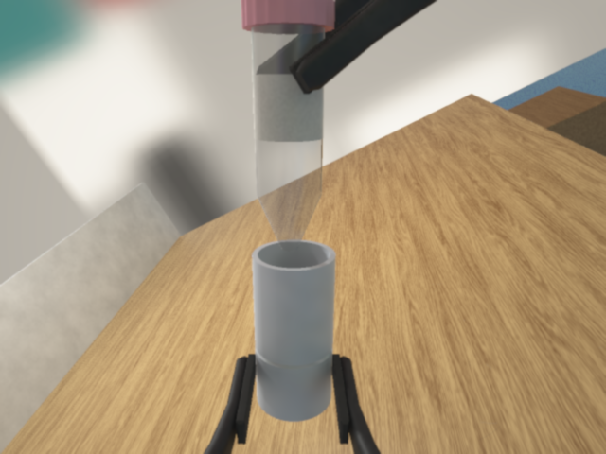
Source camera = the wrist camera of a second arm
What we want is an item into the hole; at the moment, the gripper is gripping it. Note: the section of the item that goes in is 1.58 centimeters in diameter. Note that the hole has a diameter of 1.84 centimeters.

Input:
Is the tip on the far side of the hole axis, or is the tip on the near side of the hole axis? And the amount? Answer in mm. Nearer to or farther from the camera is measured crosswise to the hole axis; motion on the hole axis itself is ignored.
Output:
0.5 mm to the near side
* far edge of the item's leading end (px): (289, 245)
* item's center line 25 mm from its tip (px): (288, 148)
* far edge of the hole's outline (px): (293, 241)
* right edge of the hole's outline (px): (330, 253)
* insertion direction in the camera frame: [0.00, 0.95, 0.31]
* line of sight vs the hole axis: 68.5°
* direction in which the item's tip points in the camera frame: [0.00, 0.95, 0.31]
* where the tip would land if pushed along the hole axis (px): (289, 254)
